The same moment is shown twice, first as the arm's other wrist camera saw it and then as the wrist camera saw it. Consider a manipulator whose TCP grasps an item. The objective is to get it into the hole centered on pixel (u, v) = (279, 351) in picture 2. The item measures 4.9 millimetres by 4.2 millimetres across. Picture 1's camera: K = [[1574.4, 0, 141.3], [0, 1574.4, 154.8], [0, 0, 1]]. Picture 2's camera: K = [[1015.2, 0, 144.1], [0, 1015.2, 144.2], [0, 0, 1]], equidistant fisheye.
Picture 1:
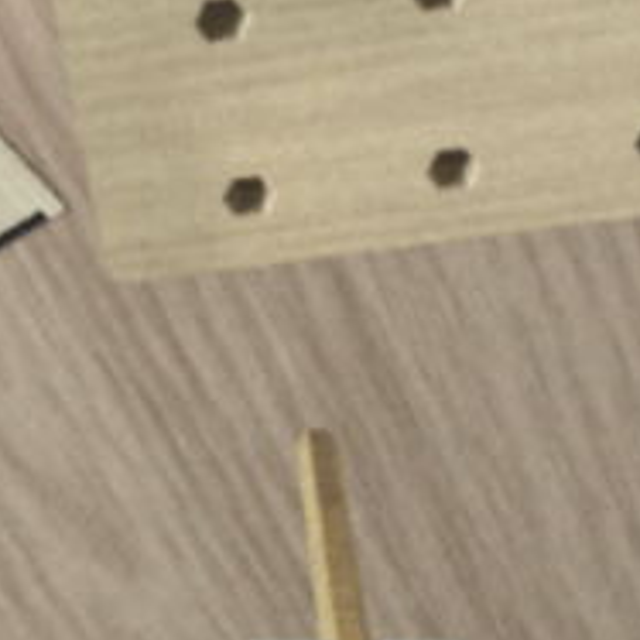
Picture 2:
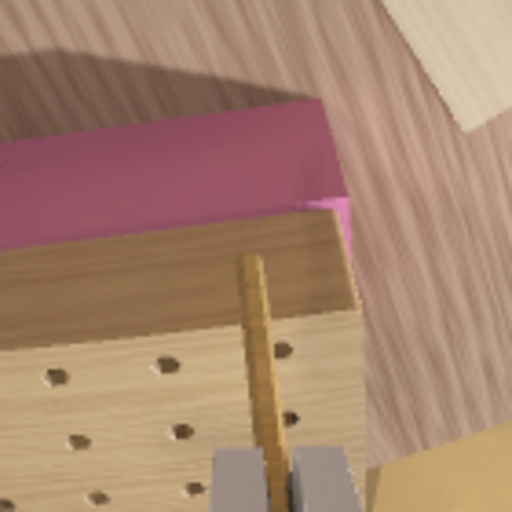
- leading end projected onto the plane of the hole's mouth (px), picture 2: [245, 237]
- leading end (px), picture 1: [316, 443]
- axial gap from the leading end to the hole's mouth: 5.9 mm
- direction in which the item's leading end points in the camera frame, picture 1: [0.02, -0.38, 0.93]
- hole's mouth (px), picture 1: [248, 197]
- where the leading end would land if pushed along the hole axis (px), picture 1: [312, 411]
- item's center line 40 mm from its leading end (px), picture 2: [271, 455]
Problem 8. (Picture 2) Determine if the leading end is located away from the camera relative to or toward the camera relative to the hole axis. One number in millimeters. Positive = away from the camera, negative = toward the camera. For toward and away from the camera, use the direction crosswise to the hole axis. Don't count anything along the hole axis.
-31.4
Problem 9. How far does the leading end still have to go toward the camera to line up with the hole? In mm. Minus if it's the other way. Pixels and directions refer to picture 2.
-31.4
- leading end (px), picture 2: [248, 258]
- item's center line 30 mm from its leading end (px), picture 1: [340, 606]
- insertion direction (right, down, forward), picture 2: [-0.01, -0.57, 0.82]
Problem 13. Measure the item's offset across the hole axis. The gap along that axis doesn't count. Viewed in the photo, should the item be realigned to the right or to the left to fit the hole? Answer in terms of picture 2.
Right
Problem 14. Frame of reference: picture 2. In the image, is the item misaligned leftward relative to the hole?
Yes
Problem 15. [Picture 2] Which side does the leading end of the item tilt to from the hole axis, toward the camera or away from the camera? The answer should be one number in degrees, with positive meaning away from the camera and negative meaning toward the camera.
-7
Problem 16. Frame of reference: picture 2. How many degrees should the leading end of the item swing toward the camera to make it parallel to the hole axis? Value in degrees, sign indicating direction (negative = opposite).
-7
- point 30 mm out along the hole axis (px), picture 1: [265, 359]
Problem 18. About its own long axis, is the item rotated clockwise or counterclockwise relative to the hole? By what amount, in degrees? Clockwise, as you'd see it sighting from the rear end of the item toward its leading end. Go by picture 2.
clockwise, 9 degrees
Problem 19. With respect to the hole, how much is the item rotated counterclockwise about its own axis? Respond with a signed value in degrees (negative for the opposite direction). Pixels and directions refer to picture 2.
-9
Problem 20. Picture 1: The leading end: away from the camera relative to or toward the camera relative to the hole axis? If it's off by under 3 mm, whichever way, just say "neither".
away
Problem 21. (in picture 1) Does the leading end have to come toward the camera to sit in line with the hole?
yes
